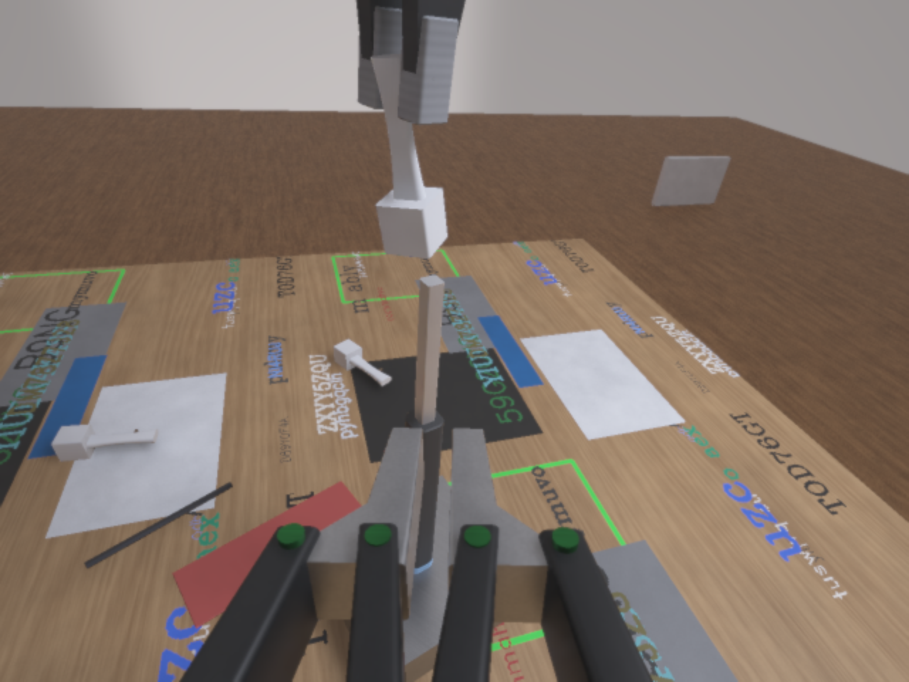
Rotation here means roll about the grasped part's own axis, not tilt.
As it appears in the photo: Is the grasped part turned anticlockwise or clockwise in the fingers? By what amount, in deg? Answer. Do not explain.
25 degrees anticlockwise
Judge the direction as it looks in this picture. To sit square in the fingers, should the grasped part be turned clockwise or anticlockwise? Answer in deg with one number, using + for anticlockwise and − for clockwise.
-25
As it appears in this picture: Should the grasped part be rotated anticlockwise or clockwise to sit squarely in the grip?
Clockwise
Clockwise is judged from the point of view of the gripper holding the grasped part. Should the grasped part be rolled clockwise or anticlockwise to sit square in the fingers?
Clockwise
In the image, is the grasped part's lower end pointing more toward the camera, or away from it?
Away
